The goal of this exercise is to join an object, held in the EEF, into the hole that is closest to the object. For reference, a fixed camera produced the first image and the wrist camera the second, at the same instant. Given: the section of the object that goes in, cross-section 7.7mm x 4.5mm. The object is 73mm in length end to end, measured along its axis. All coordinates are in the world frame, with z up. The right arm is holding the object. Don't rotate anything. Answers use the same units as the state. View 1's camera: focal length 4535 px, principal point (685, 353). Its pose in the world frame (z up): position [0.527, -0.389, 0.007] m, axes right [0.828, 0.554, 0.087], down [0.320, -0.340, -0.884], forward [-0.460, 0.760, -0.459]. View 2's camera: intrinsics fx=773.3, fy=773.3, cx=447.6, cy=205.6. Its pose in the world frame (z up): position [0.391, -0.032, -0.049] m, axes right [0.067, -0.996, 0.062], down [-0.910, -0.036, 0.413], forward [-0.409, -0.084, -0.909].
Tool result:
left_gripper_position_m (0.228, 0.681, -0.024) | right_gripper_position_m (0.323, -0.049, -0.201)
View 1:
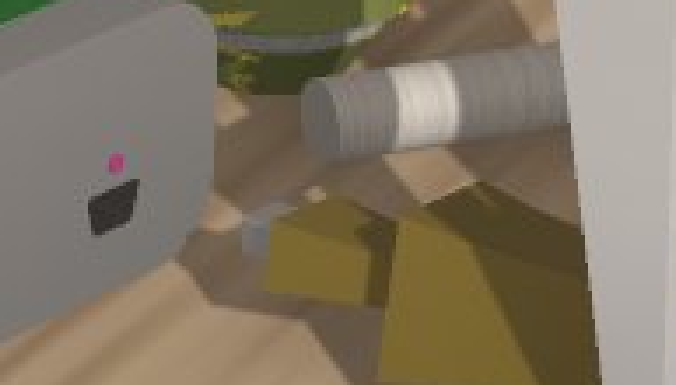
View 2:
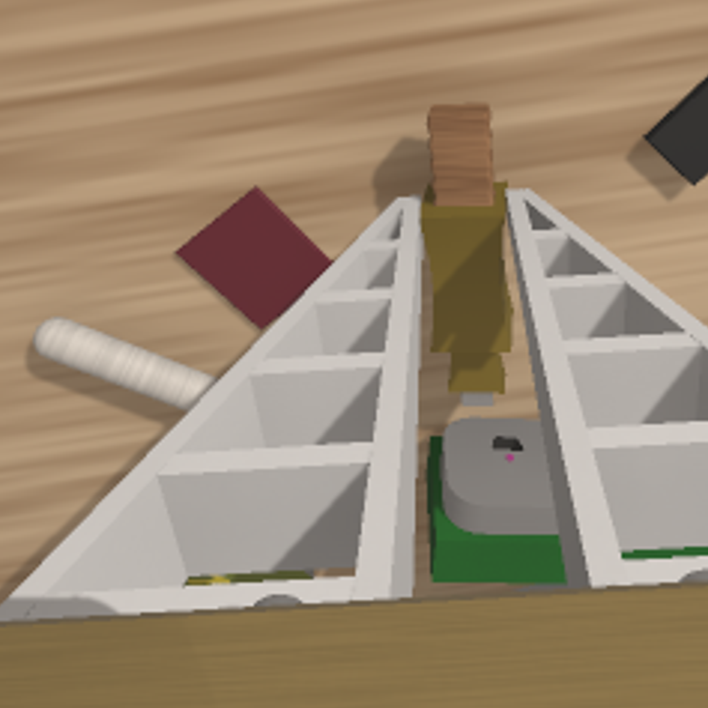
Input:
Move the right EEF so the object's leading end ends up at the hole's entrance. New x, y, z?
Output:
(0.311, -0.057, -0.200)

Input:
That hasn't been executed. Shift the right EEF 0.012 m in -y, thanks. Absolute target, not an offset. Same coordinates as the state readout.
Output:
(0.323, -0.061, -0.201)
